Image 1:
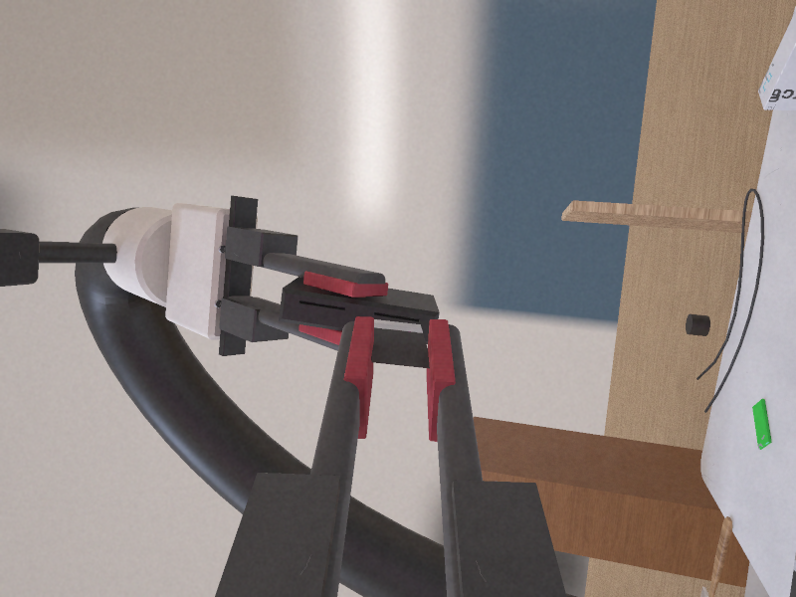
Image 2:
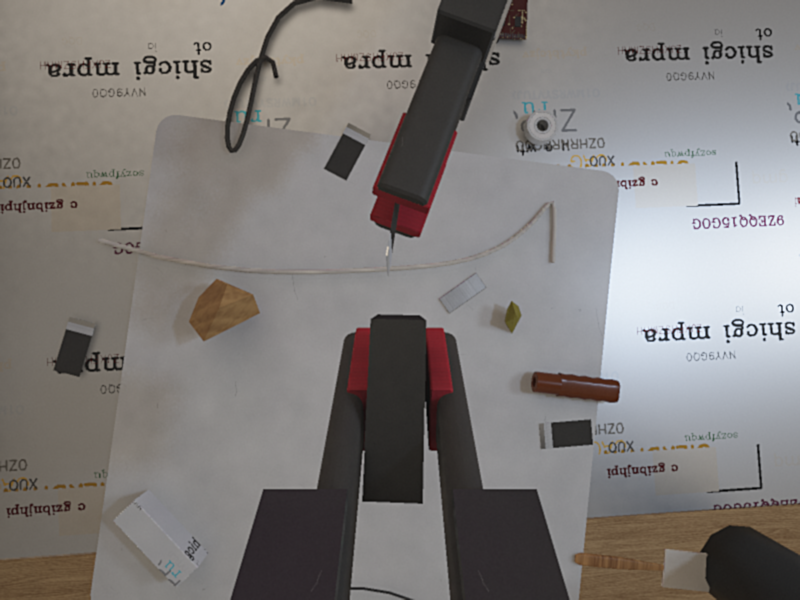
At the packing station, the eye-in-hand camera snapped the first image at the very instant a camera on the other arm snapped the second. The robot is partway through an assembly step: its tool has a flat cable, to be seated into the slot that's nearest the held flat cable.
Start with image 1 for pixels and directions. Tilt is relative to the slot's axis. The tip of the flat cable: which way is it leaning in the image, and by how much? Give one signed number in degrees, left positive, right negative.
4.0°
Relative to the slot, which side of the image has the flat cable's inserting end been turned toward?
Left
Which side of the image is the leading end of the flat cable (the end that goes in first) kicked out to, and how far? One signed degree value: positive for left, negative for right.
4.0°
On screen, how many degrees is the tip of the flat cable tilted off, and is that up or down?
6.8°, up
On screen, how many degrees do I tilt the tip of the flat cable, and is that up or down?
6.8°, down
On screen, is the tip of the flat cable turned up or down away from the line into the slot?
up
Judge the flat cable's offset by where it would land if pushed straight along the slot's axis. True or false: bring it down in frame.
True
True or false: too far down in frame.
False
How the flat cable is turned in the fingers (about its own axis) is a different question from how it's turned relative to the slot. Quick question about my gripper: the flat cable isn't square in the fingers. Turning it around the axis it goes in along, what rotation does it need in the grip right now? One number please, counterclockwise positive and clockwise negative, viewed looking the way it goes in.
6.3°
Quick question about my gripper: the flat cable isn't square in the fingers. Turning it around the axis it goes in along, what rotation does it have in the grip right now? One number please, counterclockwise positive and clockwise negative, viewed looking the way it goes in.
-6.3°
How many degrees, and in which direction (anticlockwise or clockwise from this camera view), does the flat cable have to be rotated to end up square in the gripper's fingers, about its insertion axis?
6.3°, anticlockwise
